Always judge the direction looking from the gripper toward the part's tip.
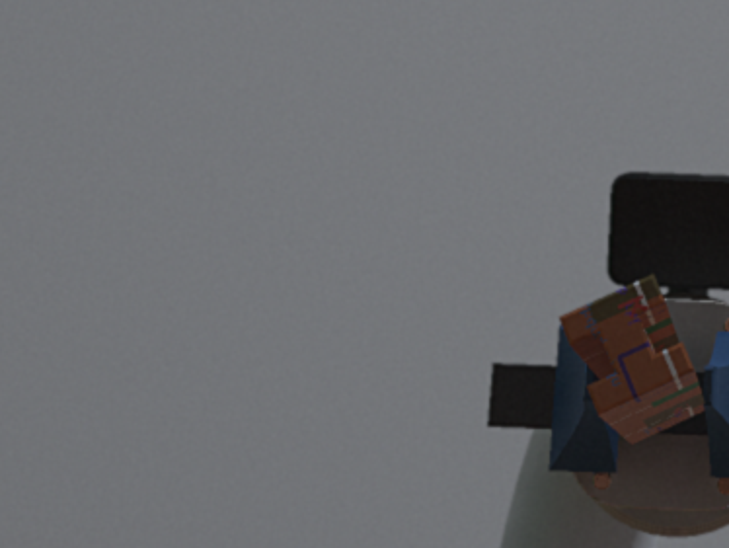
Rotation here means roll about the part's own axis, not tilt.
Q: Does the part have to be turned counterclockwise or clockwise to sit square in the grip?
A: counterclockwise
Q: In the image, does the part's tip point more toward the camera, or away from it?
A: toward
